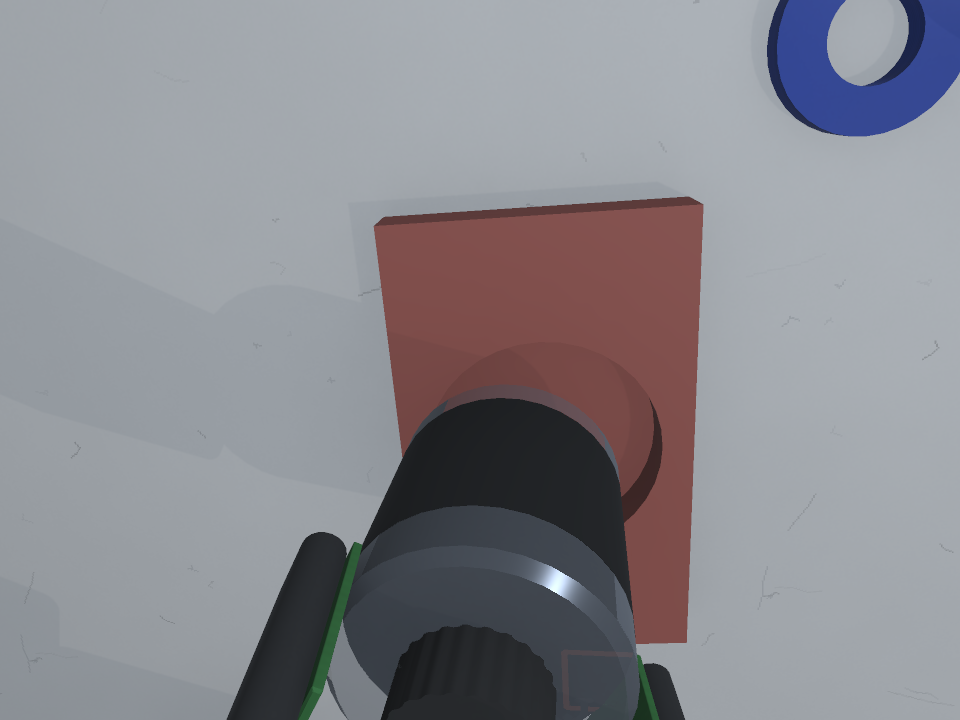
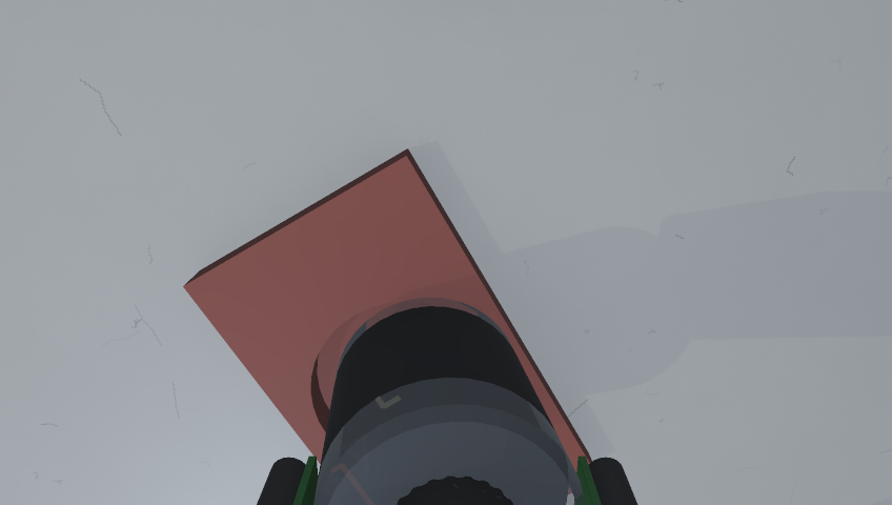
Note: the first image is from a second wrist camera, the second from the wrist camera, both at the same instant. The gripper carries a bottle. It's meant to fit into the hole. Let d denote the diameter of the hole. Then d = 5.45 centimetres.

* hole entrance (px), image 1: (544, 452)
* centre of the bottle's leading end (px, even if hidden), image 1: (510, 478)
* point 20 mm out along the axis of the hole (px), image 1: (548, 498)
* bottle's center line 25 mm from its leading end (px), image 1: (499, 546)
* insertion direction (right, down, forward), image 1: [0.04, -0.35, 0.94]
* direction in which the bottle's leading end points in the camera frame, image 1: [0.13, -0.37, 0.92]
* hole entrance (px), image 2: (409, 391)
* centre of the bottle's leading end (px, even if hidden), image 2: (428, 380)
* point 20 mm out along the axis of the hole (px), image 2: (406, 434)
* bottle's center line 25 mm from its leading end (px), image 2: (435, 430)
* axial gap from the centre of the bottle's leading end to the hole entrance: 5.8 mm
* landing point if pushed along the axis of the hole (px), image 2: (427, 370)
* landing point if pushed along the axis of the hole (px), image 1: (510, 465)

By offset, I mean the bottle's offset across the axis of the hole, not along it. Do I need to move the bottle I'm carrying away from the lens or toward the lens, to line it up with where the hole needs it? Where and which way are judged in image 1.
I need to move it toward the lens.

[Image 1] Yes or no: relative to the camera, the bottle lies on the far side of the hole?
Yes

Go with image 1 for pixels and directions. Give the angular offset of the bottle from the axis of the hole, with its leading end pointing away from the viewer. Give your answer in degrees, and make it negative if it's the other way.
-1

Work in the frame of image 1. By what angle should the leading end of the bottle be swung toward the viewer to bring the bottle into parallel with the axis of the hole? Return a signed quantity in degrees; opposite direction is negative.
-1

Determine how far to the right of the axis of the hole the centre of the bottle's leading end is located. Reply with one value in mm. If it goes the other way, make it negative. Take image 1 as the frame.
-7.9

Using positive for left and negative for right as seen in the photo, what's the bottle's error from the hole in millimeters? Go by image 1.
+7.9 mm

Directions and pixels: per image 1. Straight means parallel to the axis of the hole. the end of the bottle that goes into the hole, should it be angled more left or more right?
left

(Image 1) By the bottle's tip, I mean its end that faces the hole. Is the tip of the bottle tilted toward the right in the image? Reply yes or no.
yes
